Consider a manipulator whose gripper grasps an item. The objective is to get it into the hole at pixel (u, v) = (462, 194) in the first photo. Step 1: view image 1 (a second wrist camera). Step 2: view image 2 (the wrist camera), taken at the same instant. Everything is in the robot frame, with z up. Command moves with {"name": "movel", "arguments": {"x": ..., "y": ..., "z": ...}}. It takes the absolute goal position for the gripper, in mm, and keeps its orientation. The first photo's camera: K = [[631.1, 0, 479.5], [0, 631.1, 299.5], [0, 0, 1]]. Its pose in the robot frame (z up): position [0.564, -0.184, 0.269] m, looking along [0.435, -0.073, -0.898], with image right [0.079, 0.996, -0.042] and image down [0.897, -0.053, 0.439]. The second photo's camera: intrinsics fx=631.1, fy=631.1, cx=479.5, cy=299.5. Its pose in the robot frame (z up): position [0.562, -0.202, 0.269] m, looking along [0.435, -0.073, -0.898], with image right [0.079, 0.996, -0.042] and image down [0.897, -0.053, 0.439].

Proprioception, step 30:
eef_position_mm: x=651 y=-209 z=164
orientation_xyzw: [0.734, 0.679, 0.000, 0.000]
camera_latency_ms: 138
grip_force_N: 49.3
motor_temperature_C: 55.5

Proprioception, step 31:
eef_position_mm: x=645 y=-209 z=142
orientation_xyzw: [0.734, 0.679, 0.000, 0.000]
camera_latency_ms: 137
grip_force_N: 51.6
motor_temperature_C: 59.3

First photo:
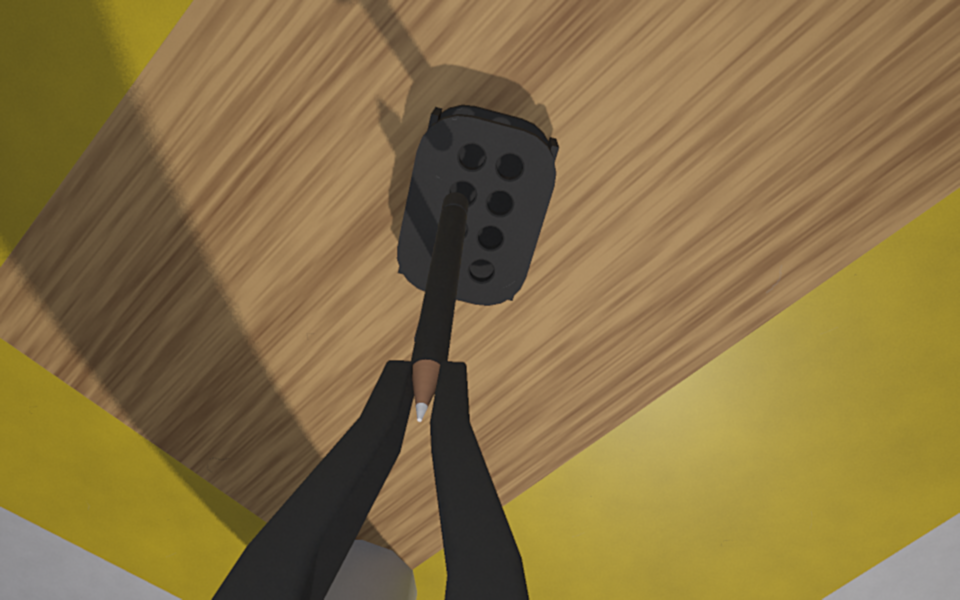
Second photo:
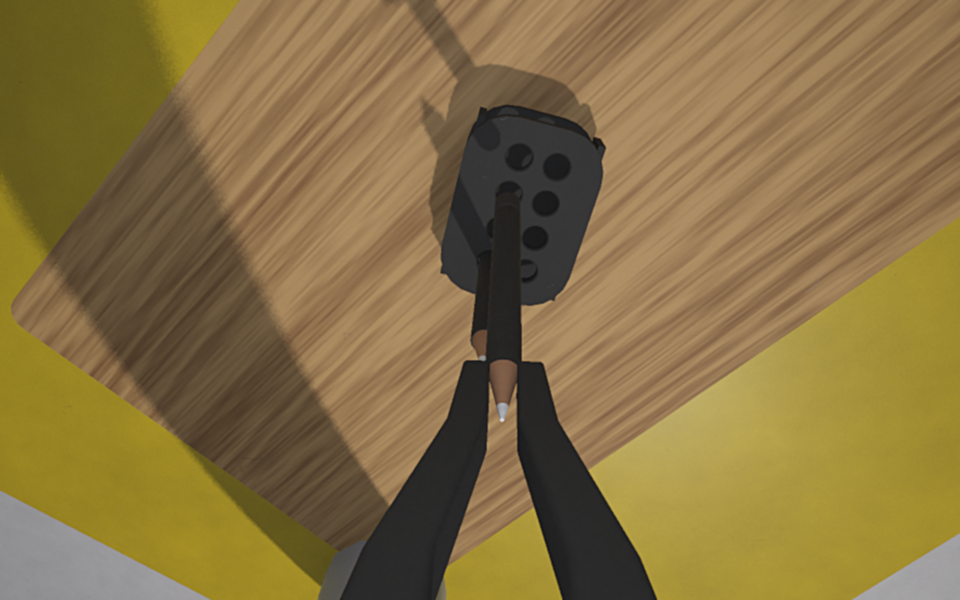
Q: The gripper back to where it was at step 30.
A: {"name": "movel", "arguments": {"x": 651, "y": -209, "z": 164}}

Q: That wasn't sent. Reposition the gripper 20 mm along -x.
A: {"name": "movel", "arguments": {"x": 625, "y": -209, "z": 142}}

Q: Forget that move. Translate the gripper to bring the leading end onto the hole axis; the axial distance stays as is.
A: {"name": "movel", "arguments": {"x": 650, "y": -209, "z": 142}}
